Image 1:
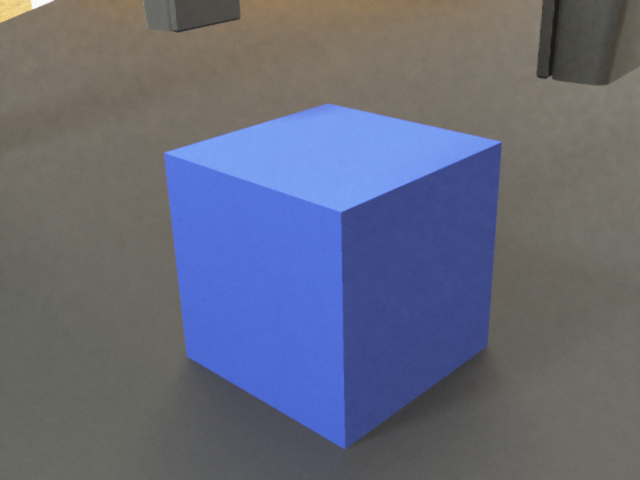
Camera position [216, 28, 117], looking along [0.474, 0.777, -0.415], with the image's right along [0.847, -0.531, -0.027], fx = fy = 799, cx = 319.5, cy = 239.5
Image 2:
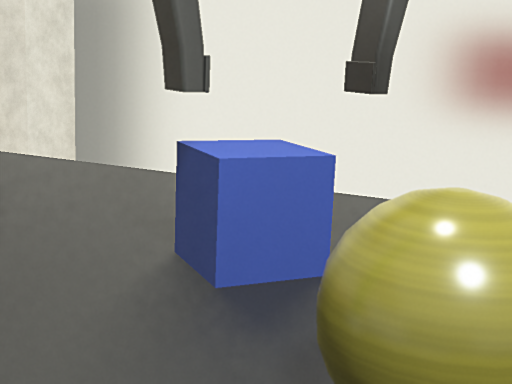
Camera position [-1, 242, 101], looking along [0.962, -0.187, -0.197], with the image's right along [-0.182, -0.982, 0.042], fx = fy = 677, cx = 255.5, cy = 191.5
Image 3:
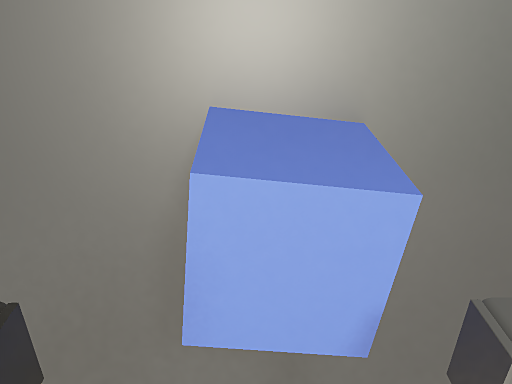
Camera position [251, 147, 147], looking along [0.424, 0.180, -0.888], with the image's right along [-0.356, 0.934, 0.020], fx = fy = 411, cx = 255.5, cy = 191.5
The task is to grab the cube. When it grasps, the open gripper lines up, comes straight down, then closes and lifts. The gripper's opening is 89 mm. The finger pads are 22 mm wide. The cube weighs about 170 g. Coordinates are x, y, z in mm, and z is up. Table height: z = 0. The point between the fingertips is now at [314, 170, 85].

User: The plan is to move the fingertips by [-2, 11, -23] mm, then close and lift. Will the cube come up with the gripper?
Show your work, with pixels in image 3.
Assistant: Open fingertips: [118, 279] and [456, 276]
Their height above the table: 62 mm
Way in: clear.
Between the pads: nothing. They close 4 mm short of it.
Answer: No.
